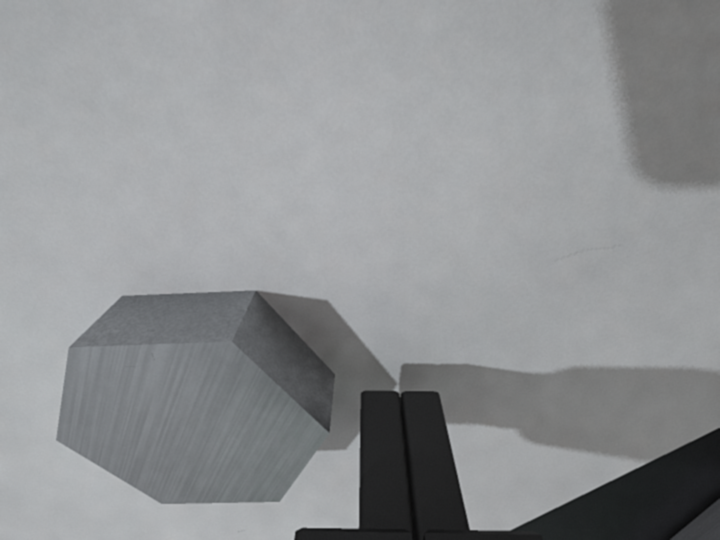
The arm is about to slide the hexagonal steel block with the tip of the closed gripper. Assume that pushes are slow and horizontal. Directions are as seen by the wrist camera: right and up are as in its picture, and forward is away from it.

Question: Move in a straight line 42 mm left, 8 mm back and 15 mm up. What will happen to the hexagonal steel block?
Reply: It slides, and turns counterclockwise by about 30° (seen from above).
